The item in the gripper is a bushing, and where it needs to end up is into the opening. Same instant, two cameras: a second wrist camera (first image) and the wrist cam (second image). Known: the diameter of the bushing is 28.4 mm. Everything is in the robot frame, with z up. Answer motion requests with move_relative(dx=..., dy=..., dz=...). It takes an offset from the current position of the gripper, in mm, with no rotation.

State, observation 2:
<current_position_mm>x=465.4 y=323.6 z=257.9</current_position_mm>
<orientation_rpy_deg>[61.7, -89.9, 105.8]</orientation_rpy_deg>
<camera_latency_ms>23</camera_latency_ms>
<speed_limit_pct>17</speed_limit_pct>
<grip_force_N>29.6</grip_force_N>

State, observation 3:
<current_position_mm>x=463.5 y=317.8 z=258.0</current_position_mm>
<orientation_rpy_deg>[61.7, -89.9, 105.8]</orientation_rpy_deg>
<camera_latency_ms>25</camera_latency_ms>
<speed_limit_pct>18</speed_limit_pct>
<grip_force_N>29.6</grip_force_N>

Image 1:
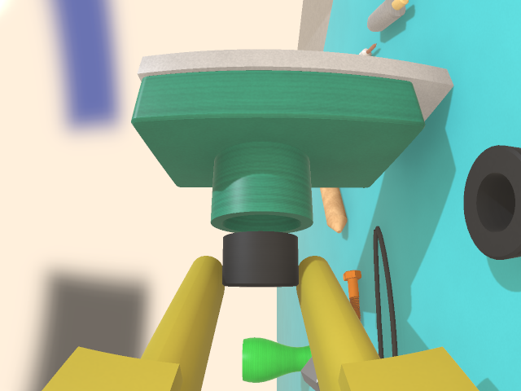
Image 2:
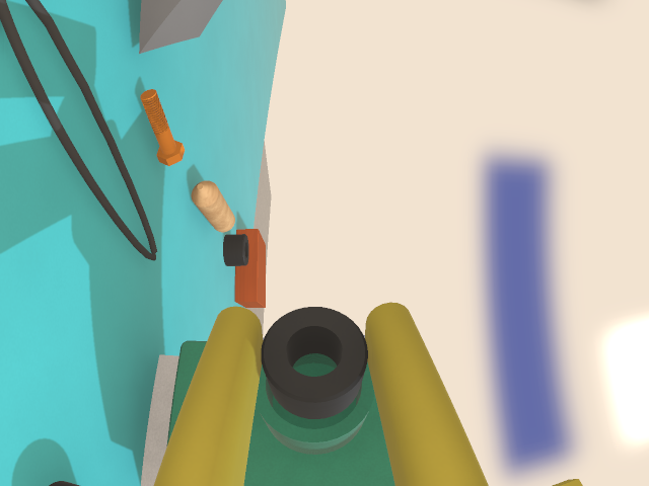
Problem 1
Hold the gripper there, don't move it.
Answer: move_relative(dx=0.0, dy=0.0, dz=0.0)
